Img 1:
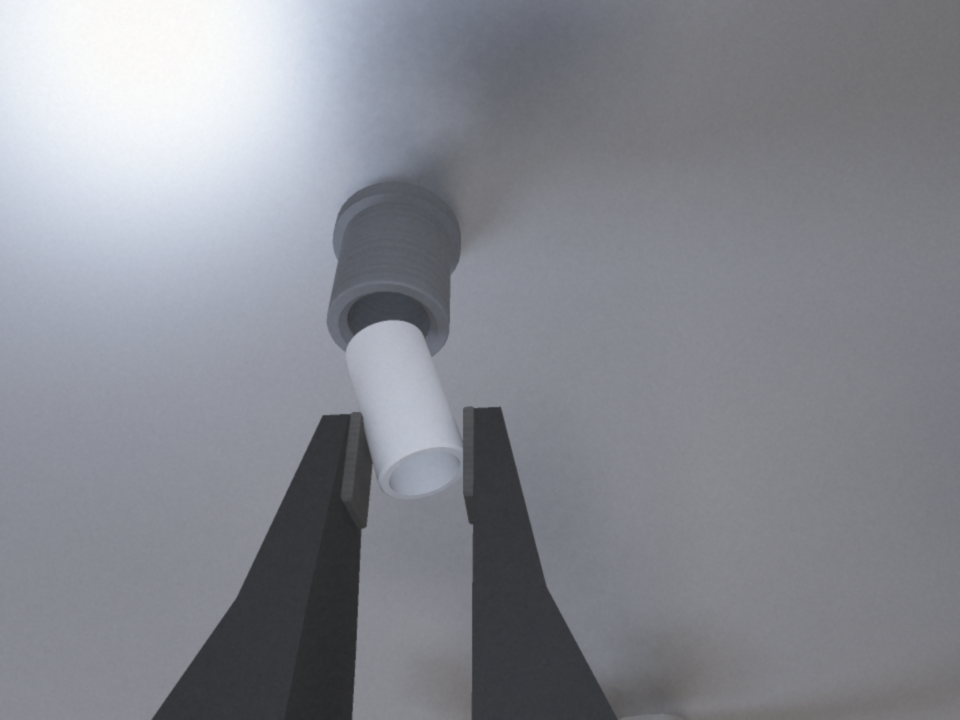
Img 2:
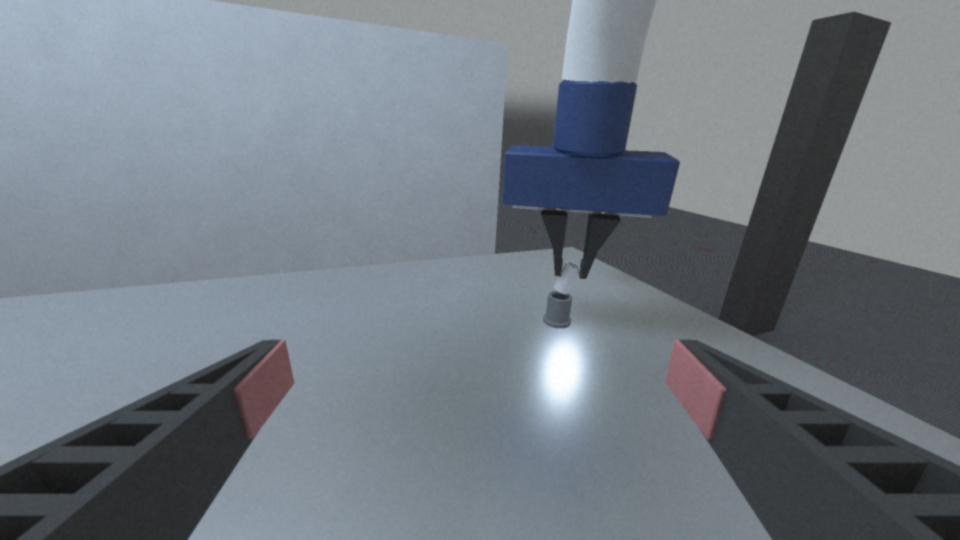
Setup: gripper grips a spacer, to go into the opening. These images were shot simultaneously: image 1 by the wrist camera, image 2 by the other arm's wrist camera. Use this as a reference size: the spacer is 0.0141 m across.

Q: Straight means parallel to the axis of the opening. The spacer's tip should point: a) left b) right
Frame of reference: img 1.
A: b
